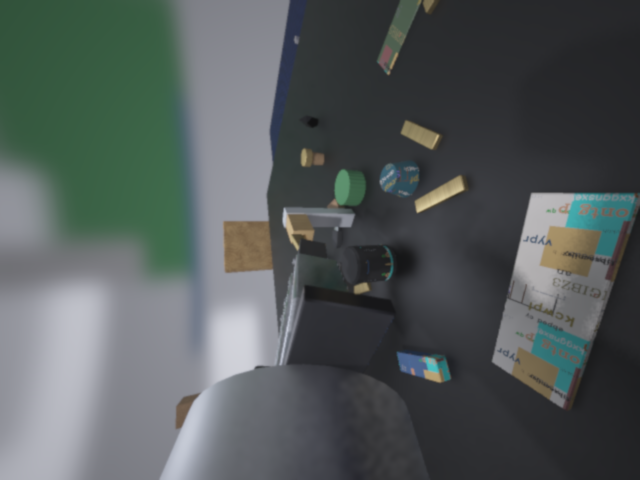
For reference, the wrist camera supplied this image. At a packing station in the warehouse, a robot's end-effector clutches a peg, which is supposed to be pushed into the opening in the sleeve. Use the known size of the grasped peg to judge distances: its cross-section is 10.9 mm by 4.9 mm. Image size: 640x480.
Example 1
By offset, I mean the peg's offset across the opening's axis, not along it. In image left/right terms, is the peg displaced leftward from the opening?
Yes
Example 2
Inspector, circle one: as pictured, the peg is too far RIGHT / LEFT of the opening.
Left
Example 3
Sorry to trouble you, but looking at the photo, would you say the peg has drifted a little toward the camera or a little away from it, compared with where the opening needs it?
toward
